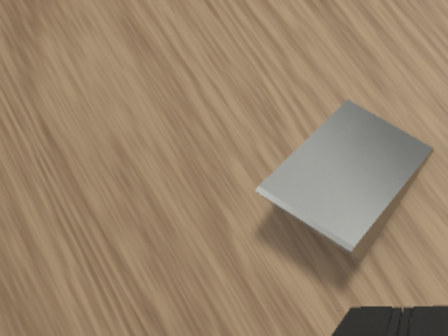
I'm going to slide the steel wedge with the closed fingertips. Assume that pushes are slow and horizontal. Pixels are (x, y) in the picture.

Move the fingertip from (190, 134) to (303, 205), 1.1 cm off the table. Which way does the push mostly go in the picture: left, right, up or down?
right

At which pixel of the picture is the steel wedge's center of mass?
(341, 186)

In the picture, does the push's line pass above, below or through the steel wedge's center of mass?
Below it

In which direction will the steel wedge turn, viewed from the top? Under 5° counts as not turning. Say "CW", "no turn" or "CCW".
CCW
